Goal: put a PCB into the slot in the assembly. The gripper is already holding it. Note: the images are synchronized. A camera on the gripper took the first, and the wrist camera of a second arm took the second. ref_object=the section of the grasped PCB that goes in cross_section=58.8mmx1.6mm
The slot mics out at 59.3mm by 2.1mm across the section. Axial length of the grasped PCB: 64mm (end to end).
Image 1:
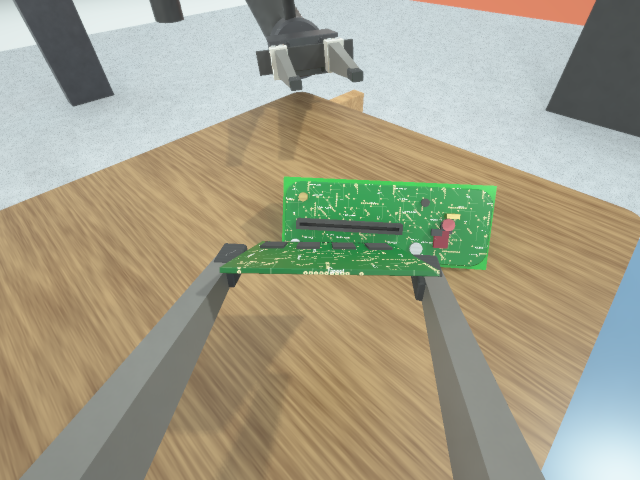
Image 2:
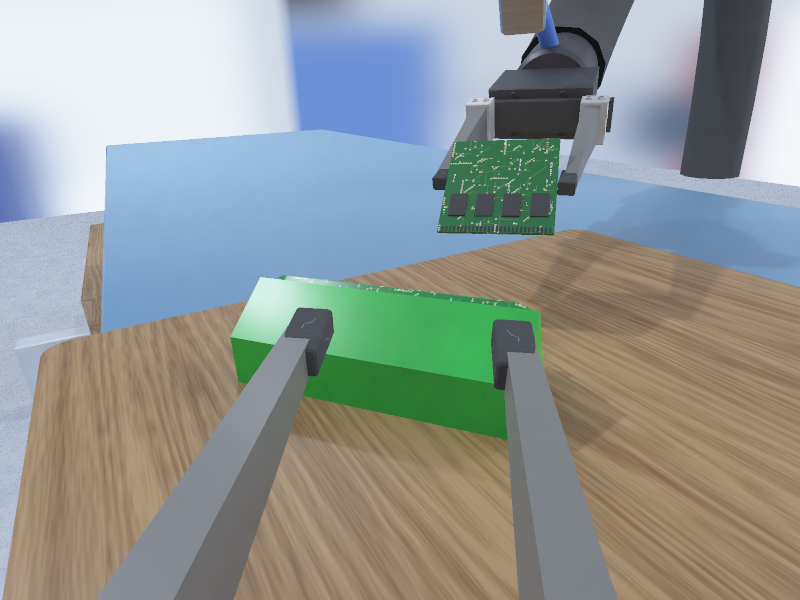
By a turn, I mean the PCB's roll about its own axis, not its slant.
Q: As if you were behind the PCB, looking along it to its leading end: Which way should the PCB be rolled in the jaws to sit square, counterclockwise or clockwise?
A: clockwise

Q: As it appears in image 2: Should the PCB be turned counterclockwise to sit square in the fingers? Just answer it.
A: yes

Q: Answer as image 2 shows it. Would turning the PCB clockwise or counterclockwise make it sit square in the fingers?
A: counterclockwise
